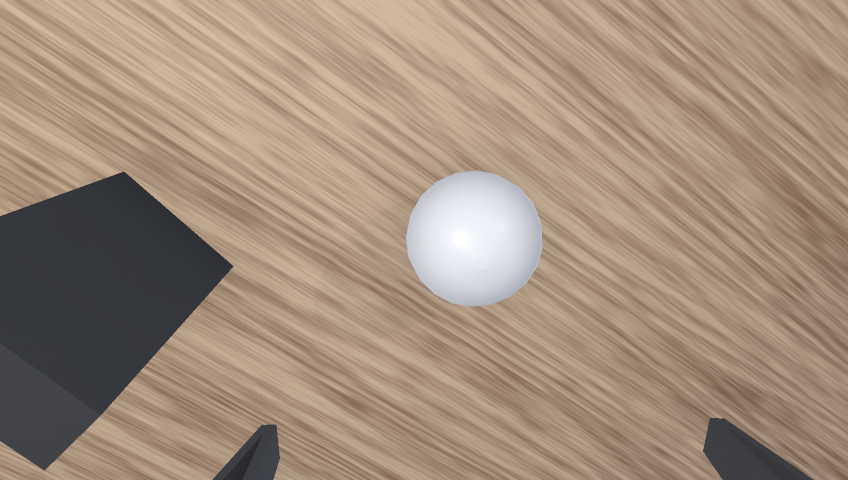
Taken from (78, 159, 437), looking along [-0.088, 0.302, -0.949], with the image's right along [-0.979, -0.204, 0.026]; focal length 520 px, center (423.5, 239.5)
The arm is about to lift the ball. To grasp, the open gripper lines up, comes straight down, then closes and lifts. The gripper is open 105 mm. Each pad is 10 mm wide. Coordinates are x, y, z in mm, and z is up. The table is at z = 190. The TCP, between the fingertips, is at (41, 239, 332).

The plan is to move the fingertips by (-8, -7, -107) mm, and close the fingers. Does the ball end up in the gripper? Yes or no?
Yes

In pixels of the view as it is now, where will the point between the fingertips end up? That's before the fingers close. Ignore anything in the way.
(477, 262)

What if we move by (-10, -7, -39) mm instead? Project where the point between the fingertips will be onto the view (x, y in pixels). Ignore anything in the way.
(511, 340)

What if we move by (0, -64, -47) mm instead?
(523, 152)
